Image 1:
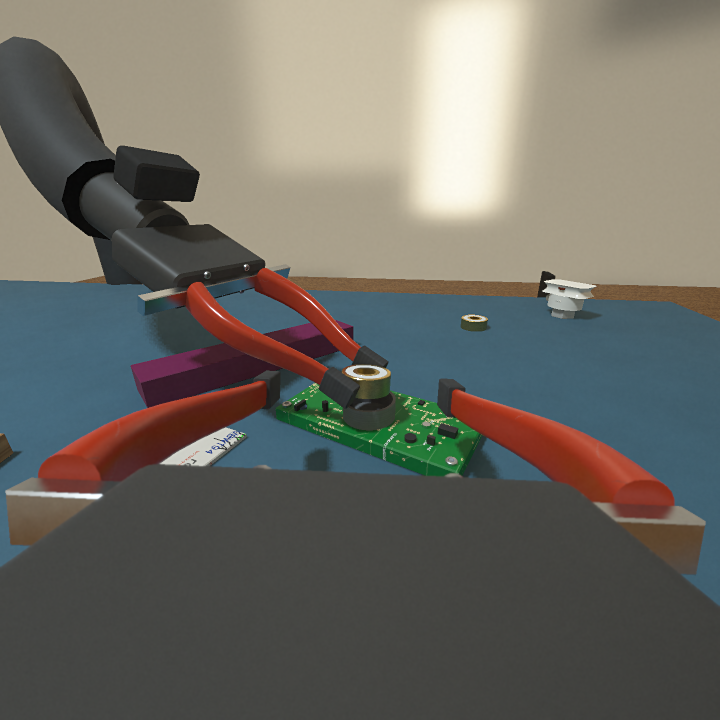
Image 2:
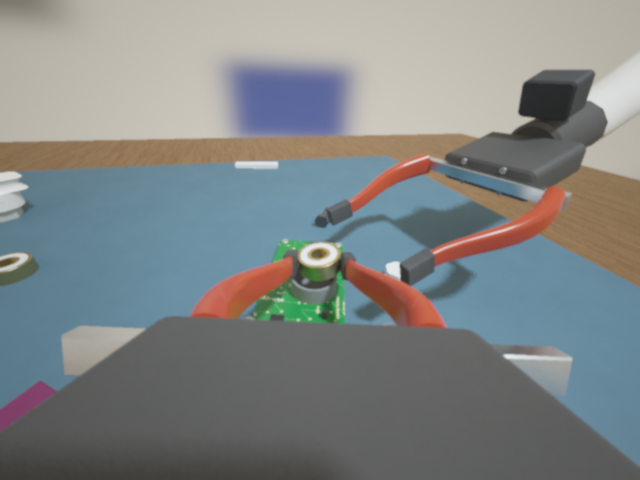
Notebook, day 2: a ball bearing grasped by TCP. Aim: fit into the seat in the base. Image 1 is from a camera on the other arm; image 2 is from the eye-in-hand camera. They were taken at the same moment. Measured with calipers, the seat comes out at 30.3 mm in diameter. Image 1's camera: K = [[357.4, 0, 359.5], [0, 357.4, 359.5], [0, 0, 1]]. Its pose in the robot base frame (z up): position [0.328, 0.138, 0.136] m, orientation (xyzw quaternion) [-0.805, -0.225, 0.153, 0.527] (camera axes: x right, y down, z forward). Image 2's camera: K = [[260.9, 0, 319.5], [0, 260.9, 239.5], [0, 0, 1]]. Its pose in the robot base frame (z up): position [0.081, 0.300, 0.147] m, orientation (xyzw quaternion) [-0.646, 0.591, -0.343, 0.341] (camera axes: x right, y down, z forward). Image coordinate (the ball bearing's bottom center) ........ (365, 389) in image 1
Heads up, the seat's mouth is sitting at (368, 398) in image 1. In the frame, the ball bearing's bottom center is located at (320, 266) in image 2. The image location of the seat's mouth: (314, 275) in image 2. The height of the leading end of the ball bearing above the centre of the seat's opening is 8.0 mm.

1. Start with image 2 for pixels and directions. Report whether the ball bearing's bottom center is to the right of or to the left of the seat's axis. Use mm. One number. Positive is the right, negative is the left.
4.2
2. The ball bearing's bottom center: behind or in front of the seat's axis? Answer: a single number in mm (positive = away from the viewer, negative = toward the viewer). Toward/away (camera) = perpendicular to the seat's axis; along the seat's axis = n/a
-0.2
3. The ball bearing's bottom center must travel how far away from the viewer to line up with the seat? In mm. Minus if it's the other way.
0.2
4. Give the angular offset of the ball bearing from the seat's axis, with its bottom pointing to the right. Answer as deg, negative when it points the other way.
7.6
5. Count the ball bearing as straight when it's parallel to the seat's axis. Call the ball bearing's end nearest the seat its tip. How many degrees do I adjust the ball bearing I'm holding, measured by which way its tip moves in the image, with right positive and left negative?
-7.6°
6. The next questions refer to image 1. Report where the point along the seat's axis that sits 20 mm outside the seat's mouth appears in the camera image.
(369, 369)
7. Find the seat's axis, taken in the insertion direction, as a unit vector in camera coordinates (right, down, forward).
[0.01, 0.92, 0.40]
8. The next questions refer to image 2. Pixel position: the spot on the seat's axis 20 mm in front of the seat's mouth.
(314, 252)
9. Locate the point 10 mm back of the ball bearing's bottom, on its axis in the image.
(318, 255)
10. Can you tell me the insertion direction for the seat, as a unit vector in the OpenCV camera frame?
[-0.04, 0.85, 0.53]
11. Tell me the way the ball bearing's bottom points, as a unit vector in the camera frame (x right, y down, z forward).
[0.09, 0.84, 0.54]
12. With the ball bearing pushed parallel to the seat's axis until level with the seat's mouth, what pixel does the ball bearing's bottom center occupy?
(319, 275)
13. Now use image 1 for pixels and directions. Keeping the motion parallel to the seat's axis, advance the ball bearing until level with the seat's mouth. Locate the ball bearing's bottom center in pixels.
(365, 400)
